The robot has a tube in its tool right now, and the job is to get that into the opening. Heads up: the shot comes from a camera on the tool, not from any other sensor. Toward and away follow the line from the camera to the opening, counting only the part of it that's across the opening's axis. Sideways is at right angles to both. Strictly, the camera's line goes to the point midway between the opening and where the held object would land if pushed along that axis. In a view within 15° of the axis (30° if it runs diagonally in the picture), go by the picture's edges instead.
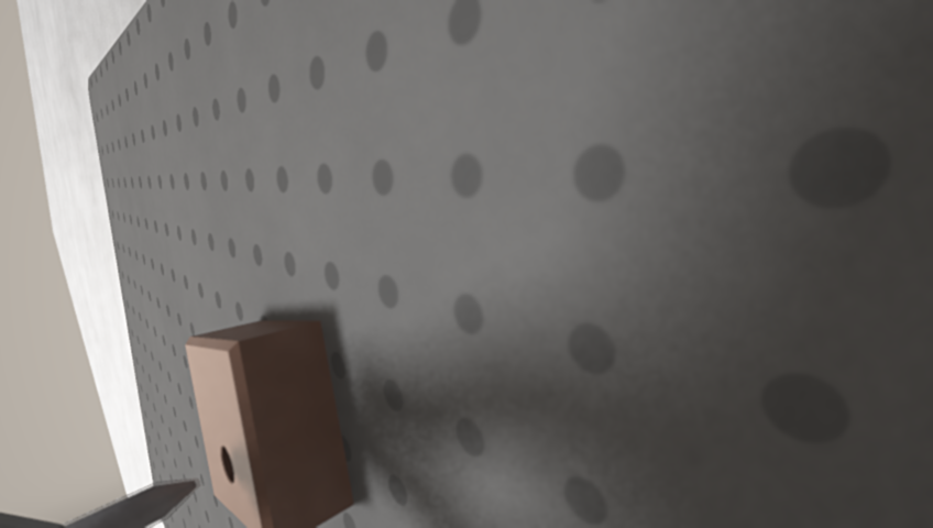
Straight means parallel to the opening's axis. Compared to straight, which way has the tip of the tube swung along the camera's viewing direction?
Away from the camera

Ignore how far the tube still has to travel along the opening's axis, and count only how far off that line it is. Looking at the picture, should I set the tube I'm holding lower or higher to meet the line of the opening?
higher

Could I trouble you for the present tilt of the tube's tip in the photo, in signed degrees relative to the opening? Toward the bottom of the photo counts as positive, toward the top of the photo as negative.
-3°

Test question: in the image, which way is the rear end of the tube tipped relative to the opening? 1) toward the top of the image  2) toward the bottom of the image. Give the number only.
2

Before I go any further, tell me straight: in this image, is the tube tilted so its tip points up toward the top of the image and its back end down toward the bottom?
Yes
